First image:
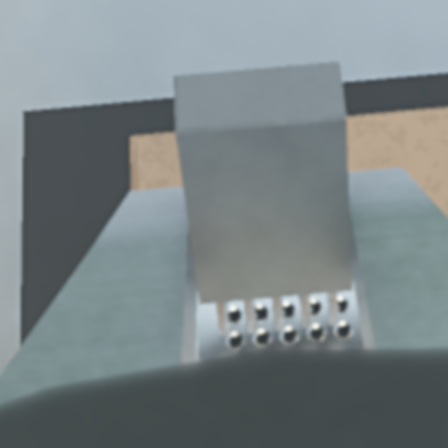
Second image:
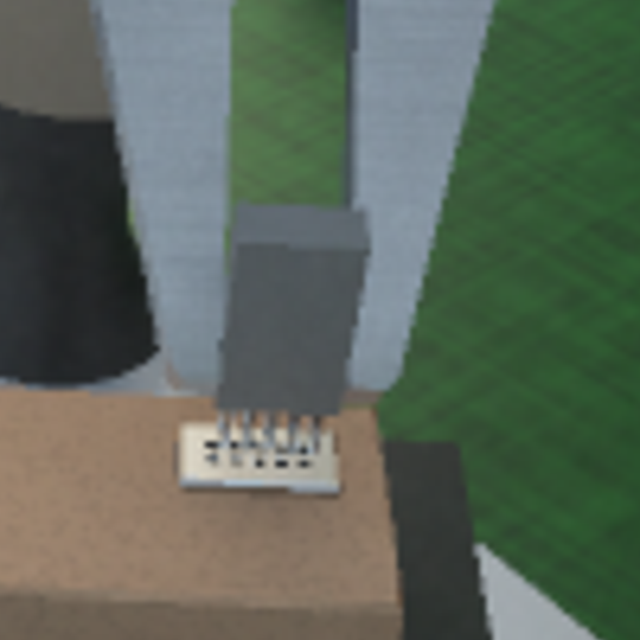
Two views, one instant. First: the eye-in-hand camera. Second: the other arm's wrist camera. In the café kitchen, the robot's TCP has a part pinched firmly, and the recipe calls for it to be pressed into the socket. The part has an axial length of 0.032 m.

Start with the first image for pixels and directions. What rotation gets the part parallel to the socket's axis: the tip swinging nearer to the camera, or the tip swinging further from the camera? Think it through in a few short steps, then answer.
If it were straight, the part would be seen about 25° from end-on
It's seen about 33° from end-on
Its back end leans 33 - 25 = 8° further from the camera, so its tip points nearer to the camera
So: Further
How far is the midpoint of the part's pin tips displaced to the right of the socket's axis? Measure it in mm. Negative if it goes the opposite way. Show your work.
Tip at (278, 314), socket at (288, 323)
Gap along the axis ≈ 2.0 mm
Pushed straight in, it lands at (279, 323)
Its miss has a component of 9.3 px to the left
Scale that way ≈ 10.63 px/mm
Offset = 9.3 / 10.63 = 0.9 mm
So: -0.9
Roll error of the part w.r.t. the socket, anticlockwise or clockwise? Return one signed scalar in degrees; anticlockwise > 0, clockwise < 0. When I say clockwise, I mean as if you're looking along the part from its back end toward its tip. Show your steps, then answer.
Across its tip, its midline runs from (218, 319) to (337, 309)
Matched to the socket, that would run from (218, 319) to (337, 309)
So it's rolled about 0°
So: 0
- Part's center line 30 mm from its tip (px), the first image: (260, 111)
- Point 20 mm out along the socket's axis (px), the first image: (278, 223)
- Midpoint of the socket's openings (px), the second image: (258, 454)
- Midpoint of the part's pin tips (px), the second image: (268, 441)
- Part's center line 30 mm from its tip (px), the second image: (300, 239)
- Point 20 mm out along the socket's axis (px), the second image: (279, 308)
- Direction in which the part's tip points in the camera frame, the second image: [-0.05, 0.66, 0.75]
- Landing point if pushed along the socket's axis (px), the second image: (266, 455)
